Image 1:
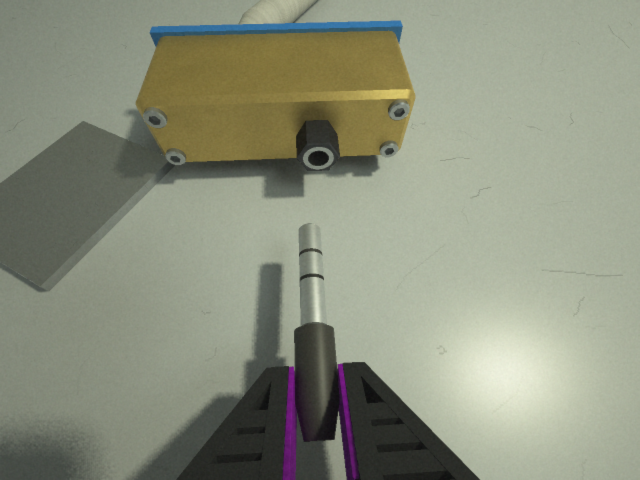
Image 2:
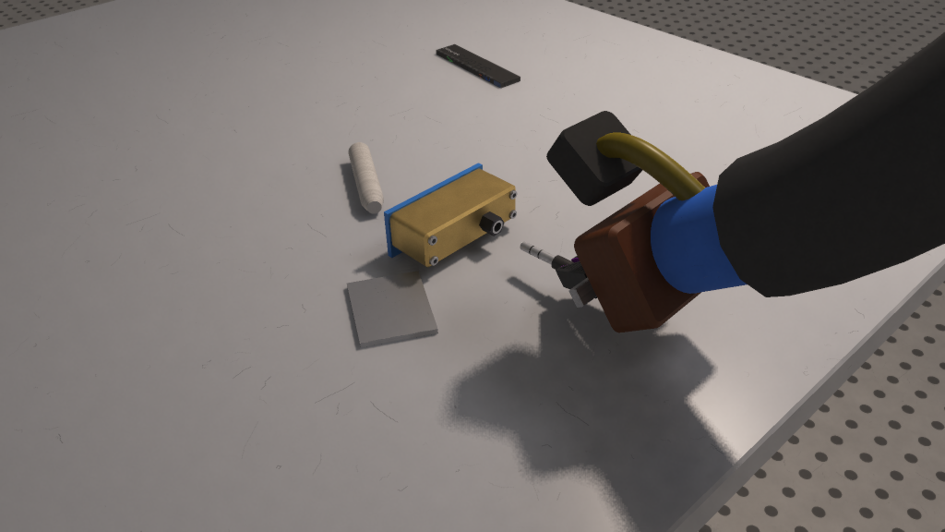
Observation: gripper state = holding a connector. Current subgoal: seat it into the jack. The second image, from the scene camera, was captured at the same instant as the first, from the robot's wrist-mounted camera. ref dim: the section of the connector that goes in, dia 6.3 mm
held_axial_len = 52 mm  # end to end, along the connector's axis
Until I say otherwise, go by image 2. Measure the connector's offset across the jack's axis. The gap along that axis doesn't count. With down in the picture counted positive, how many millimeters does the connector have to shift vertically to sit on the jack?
-2.8 mm
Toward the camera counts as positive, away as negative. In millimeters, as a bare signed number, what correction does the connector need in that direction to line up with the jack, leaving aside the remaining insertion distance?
-2.9
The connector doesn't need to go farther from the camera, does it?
Yes, it does.
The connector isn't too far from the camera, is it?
No, it isn't.
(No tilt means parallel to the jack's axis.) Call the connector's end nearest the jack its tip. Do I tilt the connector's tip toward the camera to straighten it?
Yes.
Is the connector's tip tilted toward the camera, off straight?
No.
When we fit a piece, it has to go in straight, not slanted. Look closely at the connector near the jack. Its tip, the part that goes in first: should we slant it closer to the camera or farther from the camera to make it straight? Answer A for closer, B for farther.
A
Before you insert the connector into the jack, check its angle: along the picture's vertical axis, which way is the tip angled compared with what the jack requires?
Down
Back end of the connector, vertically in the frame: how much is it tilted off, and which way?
2°, up
